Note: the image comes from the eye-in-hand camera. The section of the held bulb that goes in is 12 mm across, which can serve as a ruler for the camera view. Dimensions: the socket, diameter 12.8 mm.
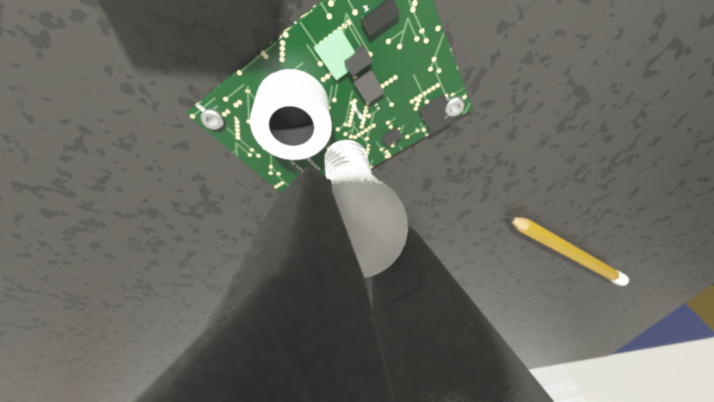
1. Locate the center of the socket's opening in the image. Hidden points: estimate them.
(291, 127)
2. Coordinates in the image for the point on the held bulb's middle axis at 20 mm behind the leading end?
(353, 207)
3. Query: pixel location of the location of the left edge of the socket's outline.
(268, 127)
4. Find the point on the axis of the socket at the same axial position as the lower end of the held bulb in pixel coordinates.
(290, 144)
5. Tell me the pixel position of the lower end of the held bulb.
(345, 157)
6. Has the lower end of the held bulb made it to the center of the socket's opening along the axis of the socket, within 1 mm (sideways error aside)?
No
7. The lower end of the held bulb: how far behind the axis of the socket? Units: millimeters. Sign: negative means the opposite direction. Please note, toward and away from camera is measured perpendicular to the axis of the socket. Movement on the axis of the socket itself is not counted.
5
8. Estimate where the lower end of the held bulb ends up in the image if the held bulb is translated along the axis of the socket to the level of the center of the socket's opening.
(342, 140)
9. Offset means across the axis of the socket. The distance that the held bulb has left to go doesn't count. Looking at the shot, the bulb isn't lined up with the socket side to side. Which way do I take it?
Left
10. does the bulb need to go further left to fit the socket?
yes
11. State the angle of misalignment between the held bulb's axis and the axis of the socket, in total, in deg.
0°
